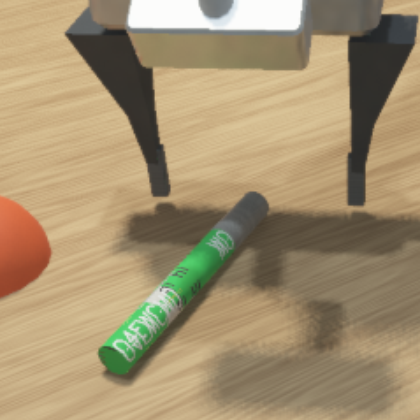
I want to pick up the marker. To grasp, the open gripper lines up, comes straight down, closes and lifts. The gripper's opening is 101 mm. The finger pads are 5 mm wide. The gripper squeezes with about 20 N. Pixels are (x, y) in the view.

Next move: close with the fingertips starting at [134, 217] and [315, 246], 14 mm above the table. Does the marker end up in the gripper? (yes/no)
no
